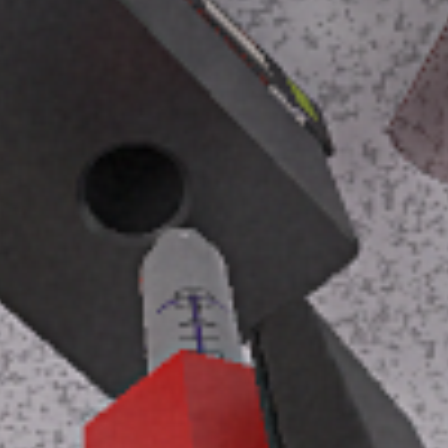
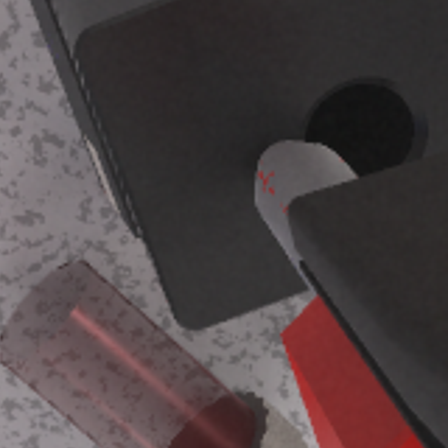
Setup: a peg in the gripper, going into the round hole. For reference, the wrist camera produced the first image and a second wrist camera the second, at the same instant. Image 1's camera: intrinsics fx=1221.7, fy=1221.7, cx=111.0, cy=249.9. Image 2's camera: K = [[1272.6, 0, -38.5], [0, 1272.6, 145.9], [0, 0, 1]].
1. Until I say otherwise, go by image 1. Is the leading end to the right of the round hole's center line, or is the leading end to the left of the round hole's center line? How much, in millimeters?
5 mm right

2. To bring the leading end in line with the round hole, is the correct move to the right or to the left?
Left
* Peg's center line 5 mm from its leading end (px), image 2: (297, 183)
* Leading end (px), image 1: (180, 250)
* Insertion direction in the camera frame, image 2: [-0.03, -0.34, 0.94]
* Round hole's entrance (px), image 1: (134, 194)
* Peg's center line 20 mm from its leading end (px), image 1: (190, 328)

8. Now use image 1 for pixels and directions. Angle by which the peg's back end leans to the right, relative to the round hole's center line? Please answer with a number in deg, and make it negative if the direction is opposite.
0

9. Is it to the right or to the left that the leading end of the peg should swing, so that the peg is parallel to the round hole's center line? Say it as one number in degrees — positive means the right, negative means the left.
0
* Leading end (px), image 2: (286, 167)
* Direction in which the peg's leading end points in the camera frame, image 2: [-0.04, -0.34, 0.94]
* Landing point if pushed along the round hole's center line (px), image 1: (179, 245)
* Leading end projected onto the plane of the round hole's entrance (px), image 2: (282, 163)
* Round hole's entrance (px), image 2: (362, 139)
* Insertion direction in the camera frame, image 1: [-0.01, -0.48, 0.88]

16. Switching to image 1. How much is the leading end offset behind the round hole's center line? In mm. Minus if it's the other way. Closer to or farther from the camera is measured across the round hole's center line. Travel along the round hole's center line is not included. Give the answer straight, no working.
8
